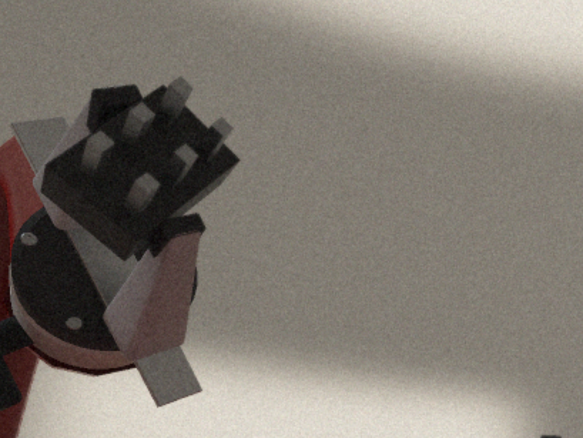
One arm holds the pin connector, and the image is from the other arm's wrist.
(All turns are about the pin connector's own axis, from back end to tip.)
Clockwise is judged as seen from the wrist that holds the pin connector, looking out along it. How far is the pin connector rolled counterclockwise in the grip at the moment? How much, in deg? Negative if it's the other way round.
-25
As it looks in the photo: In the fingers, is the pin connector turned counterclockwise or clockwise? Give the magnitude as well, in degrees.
Counterclockwise, 25°
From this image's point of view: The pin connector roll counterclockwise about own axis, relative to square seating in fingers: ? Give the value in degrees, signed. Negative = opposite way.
25
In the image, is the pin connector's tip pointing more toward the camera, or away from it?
Toward
